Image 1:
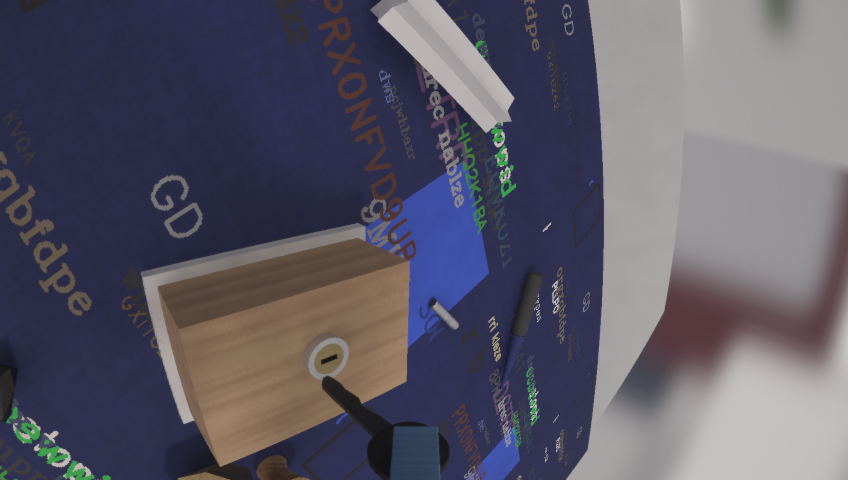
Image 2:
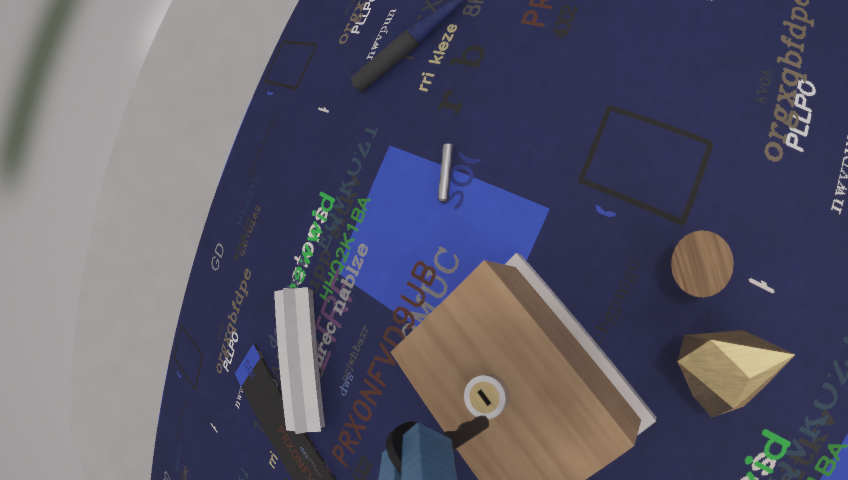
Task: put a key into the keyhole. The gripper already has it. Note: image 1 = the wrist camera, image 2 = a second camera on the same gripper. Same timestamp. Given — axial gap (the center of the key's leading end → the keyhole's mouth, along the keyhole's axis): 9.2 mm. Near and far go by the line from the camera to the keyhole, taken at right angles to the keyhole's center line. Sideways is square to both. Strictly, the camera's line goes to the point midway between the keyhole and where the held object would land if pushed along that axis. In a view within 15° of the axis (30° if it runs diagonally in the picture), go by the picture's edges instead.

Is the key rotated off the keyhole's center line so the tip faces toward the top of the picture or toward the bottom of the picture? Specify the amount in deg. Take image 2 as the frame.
1.3° up
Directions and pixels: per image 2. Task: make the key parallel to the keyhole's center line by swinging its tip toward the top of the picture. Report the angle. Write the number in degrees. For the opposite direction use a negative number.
-1.3
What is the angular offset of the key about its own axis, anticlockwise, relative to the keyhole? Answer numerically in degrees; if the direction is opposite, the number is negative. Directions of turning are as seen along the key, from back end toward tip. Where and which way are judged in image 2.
3.0
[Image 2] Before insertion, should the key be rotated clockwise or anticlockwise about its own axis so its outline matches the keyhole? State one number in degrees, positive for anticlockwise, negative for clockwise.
-3.0
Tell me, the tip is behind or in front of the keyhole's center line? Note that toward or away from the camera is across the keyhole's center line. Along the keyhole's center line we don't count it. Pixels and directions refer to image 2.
in front
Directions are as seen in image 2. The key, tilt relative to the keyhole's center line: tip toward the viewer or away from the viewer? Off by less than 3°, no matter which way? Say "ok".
ok
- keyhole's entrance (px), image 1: x=329, y=359
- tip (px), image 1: x=325, y=378
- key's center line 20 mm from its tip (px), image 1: x=360, y=410
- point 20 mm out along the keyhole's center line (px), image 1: x=362, y=386
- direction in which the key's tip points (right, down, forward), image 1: [-0.67, -0.26, 0.69]
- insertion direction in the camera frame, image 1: [-0.69, -0.26, 0.68]
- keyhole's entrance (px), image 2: x=484, y=397
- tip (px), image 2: x=485, y=418
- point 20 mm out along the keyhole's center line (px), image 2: x=459, y=408
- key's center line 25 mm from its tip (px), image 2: x=452, y=438
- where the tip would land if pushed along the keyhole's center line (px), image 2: x=495, y=413
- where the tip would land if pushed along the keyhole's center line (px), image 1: x=311, y=365
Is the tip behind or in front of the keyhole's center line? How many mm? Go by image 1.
4.2 mm in front
